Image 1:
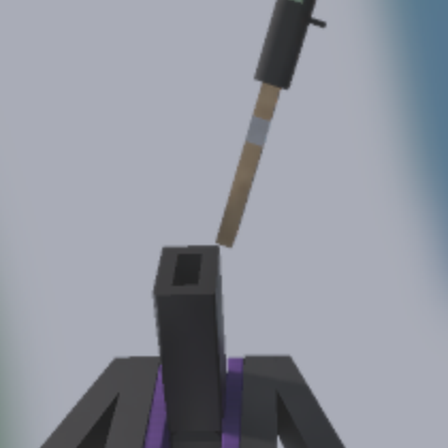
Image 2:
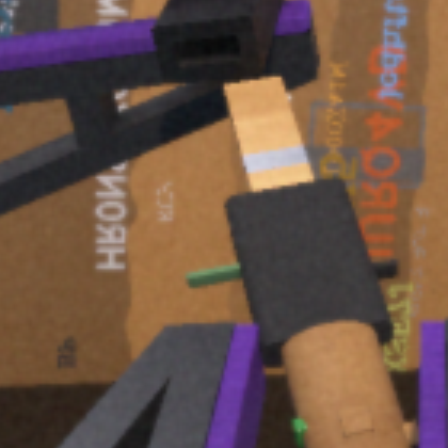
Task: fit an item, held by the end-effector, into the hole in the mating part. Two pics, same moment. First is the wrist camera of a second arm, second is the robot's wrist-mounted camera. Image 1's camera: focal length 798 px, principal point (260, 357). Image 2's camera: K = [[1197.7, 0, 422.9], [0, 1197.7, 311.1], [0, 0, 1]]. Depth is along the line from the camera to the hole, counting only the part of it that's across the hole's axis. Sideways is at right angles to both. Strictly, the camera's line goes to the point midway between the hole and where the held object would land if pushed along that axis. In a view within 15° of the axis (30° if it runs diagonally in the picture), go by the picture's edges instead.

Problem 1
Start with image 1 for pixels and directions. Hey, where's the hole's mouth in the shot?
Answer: (187, 269)
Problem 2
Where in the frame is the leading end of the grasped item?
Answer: (225, 240)
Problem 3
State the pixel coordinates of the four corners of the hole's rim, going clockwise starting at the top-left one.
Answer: (177, 253), (202, 253), (198, 285), (172, 285)
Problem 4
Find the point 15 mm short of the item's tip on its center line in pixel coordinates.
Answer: (273, 80)
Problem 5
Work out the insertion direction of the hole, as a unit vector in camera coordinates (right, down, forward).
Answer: [0.02, 0.81, 0.58]
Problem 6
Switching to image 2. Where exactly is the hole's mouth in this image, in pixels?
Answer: (207, 51)
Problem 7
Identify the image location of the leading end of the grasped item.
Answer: (252, 87)
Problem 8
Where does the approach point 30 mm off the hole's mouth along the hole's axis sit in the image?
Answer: (139, 211)
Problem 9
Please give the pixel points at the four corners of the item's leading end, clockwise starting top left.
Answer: (223, 84), (280, 75), (281, 89), (225, 99)
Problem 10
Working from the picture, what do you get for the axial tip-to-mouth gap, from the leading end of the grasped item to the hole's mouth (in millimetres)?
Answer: 1.0
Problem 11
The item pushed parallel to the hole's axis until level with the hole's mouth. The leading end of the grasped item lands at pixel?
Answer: (254, 82)
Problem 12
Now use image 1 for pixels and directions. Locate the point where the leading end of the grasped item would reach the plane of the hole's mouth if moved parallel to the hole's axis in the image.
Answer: (226, 249)
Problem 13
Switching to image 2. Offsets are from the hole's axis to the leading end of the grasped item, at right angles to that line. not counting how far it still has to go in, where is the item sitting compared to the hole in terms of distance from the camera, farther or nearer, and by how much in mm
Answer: farther, 1.2 mm
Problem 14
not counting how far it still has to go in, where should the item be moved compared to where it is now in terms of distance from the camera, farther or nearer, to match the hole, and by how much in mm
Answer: nearer, 1.2 mm
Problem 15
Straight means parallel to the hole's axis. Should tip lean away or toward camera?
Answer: away
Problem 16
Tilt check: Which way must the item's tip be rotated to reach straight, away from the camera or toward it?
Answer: The tip must be rotated 9° away from the camera.
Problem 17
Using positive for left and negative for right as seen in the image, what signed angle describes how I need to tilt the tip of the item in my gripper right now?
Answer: -21°
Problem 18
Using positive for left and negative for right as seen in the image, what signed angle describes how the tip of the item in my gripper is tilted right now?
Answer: 21°
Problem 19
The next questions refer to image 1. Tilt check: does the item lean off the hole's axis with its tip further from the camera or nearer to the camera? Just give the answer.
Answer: nearer
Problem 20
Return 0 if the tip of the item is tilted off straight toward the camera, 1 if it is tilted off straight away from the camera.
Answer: 0
